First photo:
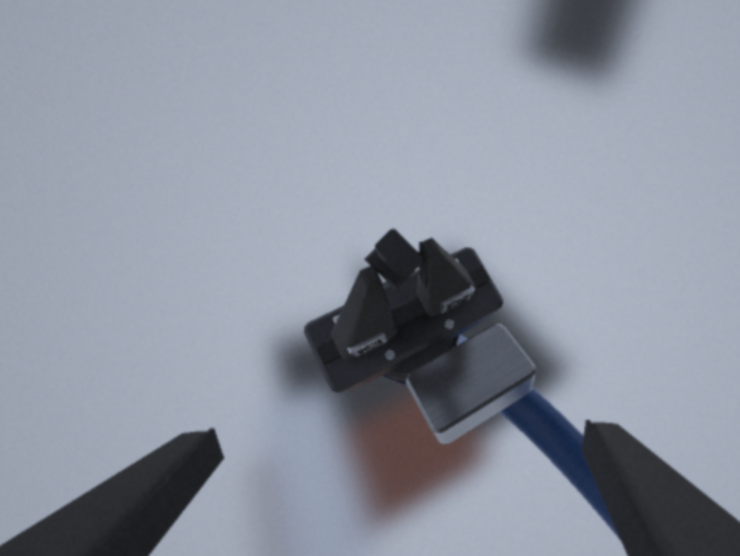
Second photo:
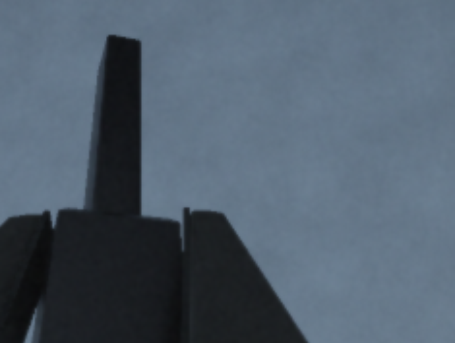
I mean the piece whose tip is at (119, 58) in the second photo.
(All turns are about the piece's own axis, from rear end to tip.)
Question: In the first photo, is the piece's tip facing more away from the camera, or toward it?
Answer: toward
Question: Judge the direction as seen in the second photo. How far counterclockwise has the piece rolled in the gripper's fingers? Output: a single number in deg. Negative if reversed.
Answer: -20
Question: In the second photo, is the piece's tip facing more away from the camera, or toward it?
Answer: away
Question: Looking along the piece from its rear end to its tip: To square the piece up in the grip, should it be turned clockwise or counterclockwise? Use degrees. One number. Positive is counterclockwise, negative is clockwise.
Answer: 20
